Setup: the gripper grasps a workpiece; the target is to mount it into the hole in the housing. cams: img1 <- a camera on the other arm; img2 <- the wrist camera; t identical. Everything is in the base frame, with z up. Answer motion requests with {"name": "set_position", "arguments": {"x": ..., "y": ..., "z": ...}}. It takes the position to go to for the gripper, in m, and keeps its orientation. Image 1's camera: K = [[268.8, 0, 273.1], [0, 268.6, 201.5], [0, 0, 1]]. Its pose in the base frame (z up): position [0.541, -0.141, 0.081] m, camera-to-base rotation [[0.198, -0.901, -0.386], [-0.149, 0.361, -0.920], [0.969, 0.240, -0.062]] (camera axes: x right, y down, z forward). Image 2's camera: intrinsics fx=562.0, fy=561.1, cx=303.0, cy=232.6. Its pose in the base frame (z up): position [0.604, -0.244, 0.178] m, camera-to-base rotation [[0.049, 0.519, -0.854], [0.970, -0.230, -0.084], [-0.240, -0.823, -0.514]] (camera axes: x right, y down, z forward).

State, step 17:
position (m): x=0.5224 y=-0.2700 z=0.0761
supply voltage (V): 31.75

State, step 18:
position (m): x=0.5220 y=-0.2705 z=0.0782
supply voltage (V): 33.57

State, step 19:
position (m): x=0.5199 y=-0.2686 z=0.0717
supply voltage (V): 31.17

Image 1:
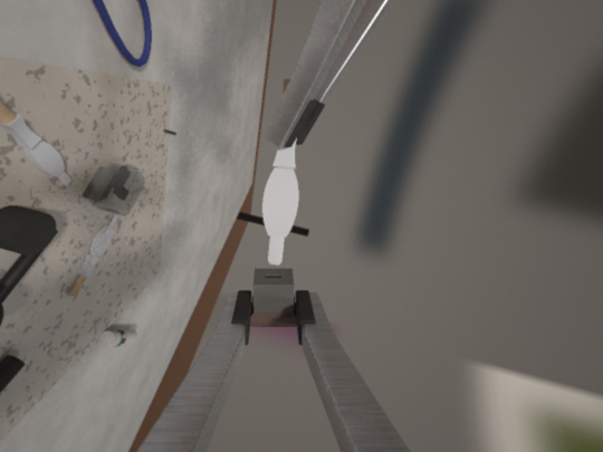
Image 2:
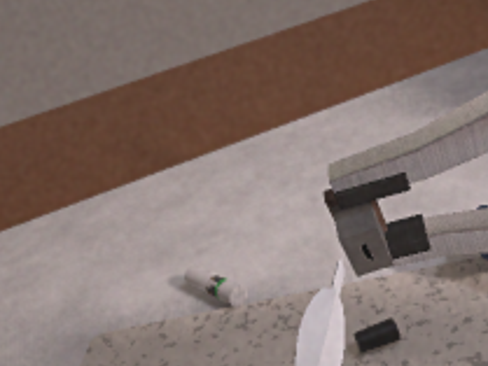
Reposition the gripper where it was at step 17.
{"name": "set_position", "arguments": {"x": 0.5224, "y": -0.2700, "z": 0.0761}}
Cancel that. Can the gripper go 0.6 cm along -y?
{"name": "set_position", "arguments": {"x": 0.5199, "y": -0.2746, "z": 0.0717}}
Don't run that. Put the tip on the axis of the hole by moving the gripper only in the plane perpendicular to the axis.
{"name": "set_position", "arguments": {"x": 0.5201, "y": -0.2606, "z": 0.0725}}
